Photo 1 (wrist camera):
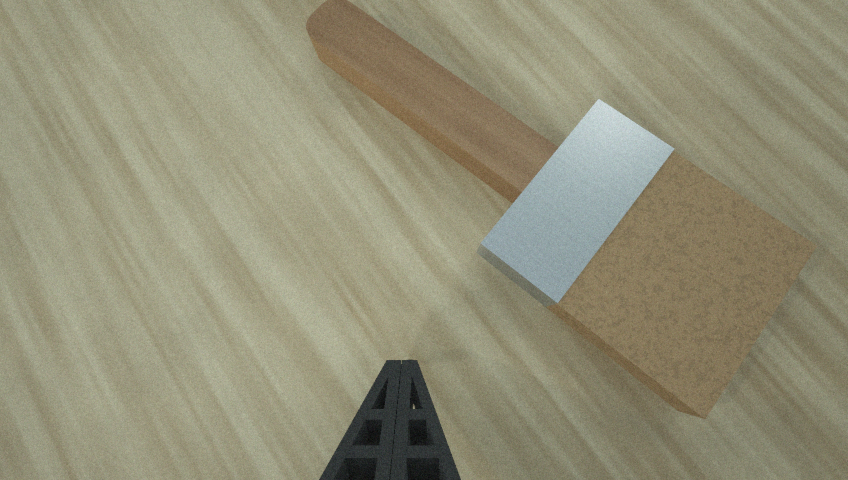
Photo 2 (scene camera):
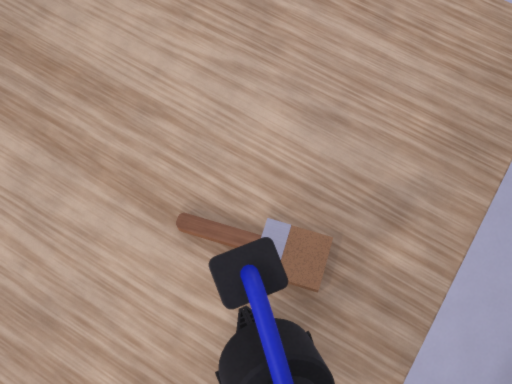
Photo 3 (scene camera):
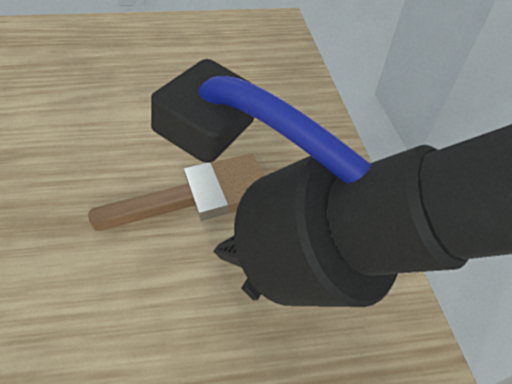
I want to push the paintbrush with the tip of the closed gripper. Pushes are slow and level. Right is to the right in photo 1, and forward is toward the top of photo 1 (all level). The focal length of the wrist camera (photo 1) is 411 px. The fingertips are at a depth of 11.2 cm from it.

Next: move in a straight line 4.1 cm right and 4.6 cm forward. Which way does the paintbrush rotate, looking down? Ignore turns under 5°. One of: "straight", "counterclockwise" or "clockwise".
straight

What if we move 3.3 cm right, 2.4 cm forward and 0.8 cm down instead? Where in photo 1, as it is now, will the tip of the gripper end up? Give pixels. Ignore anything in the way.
(516, 287)
